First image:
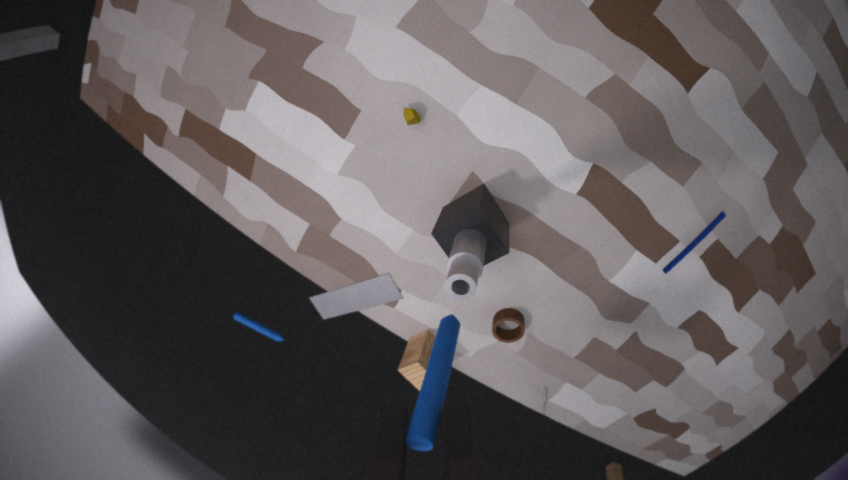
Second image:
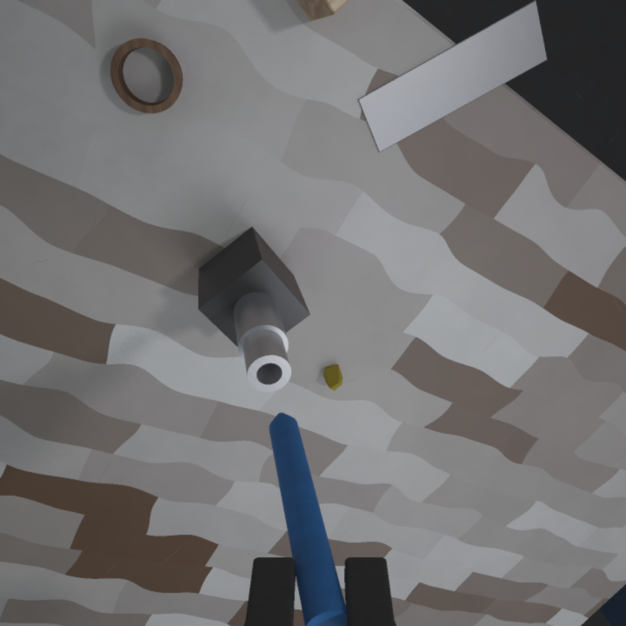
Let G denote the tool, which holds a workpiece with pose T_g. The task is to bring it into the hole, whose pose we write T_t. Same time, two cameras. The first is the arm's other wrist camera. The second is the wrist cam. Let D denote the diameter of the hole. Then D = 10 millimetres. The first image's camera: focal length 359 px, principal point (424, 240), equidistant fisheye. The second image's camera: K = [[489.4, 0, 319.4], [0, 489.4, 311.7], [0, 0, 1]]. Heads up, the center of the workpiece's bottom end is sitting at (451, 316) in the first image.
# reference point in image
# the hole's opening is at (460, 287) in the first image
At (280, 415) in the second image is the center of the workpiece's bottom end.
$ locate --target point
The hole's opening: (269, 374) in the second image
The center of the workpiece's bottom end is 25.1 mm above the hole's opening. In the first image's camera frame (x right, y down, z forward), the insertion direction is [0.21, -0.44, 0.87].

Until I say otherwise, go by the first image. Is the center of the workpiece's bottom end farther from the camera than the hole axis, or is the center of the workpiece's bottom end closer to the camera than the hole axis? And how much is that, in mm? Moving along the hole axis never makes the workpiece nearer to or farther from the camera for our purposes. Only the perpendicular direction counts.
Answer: 0.1 mm farther
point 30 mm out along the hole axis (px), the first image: (452, 323)
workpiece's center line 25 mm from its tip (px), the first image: (442, 353)
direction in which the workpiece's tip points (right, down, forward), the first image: [0.21, -0.44, 0.87]
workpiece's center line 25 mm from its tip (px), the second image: (293, 470)
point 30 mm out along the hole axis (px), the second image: (280, 425)
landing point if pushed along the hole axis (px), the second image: (271, 373)
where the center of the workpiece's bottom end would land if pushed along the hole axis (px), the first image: (458, 287)
